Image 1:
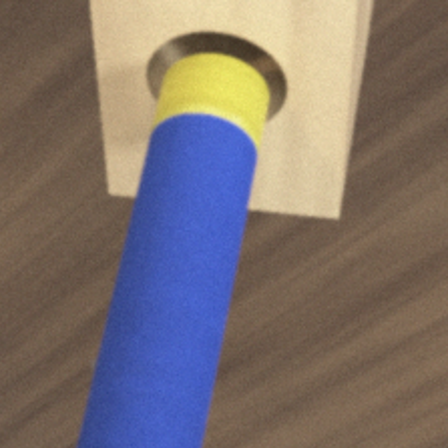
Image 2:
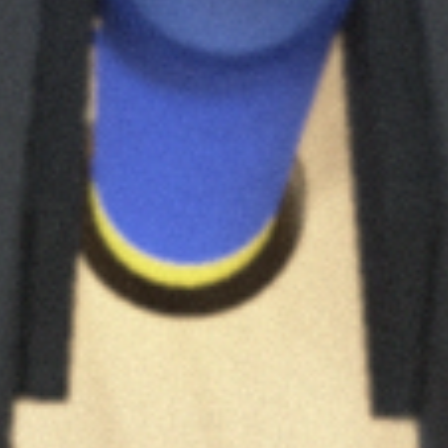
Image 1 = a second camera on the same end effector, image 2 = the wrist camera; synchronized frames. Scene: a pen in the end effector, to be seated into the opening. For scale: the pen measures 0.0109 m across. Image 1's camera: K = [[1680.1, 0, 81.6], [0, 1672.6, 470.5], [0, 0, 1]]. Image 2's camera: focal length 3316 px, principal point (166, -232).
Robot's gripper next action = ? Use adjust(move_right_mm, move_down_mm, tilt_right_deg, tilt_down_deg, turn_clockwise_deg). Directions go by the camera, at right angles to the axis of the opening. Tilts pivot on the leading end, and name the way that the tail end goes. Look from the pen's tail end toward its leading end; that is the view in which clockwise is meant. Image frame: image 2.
adjust(0.1, 0.1, 0, 0, 0)
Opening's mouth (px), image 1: (216, 83)
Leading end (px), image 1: (217, 85)
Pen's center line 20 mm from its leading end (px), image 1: (183, 239)
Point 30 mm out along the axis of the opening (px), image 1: (165, 321)
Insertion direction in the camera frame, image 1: [0.20, -0.85, 0.48]
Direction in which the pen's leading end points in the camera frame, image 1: [0.20, -0.85, 0.48]
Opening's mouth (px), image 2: (186, 197)
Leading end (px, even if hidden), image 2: (184, 195)
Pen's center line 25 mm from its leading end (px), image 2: (198, 118)
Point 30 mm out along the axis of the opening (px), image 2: (203, 102)
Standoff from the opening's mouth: 0.2 mm
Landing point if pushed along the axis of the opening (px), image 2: (184, 195)
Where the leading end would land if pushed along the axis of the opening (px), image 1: (217, 84)
